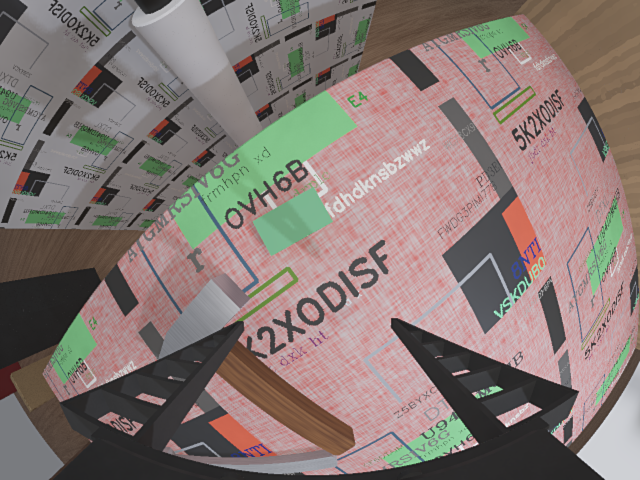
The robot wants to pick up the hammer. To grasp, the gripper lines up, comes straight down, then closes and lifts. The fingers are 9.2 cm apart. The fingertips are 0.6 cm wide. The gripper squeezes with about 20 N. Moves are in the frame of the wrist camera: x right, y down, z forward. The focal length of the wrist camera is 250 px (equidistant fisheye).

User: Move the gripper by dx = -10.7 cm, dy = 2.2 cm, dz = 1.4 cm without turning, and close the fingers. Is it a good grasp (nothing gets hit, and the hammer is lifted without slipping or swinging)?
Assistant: No.

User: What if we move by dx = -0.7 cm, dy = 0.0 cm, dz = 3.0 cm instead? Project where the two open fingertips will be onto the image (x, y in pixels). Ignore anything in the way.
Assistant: (246, 312) and (370, 310)

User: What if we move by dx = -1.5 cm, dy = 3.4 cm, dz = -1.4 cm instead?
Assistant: (220, 380) and (369, 382)

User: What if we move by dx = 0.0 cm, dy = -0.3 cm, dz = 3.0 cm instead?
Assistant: (255, 309) and (380, 306)

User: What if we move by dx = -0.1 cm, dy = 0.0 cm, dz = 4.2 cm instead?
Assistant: (258, 308) and (375, 306)
